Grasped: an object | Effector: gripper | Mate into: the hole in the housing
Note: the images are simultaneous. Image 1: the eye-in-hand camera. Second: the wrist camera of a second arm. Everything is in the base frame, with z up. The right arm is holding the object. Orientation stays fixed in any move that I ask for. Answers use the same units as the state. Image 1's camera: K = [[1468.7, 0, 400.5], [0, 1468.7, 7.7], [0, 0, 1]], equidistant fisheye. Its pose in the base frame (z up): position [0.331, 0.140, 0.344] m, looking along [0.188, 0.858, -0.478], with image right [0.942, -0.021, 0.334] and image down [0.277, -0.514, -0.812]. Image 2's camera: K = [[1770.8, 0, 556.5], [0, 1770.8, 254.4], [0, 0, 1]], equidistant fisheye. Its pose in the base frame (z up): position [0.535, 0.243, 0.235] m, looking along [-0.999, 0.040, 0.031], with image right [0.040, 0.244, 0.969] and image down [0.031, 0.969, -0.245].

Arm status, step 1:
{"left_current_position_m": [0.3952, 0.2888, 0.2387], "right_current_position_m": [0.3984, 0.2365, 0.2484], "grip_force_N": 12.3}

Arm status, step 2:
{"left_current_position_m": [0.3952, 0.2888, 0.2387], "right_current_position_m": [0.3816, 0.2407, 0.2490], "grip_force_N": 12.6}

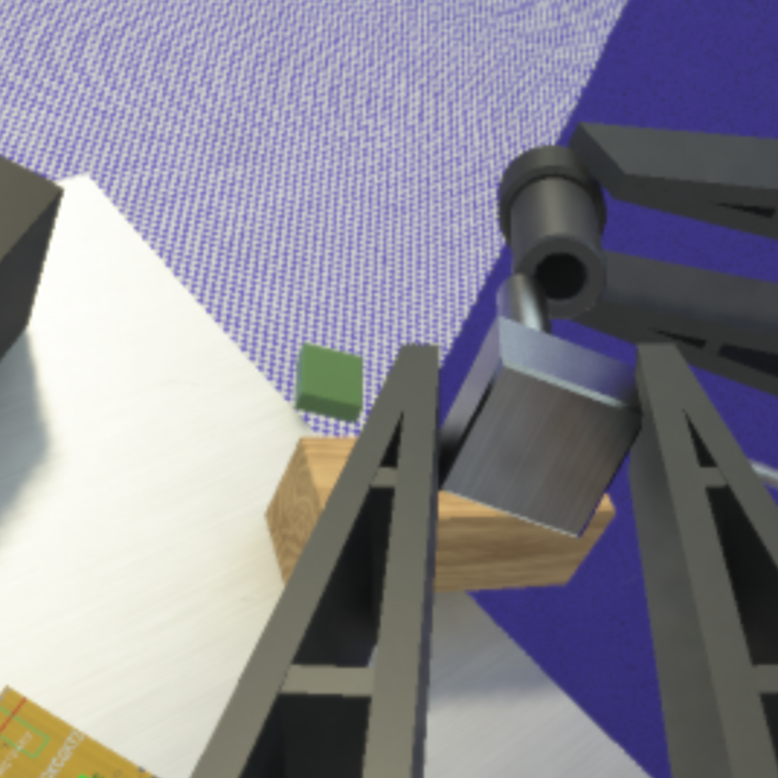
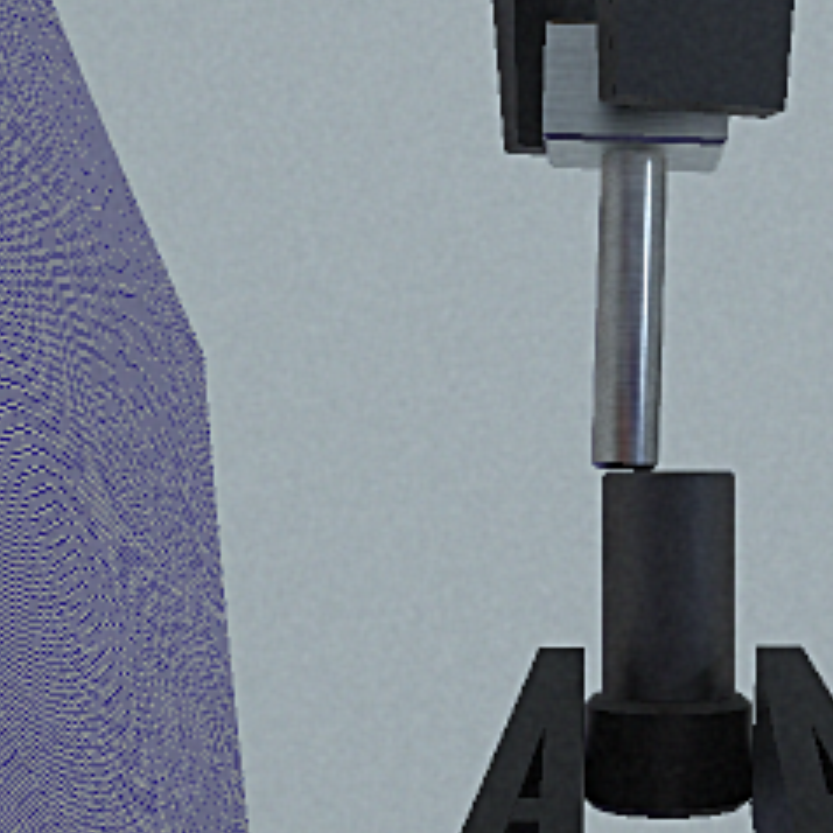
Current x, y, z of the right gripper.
[0.3816, 0.2407, 0.2490]

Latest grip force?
12.6 N

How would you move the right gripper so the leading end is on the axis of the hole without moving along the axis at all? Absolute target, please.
[0.3852, 0.2410, 0.2525]

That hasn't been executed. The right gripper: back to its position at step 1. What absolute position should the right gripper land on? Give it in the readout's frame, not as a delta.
[0.3984, 0.2365, 0.2484]
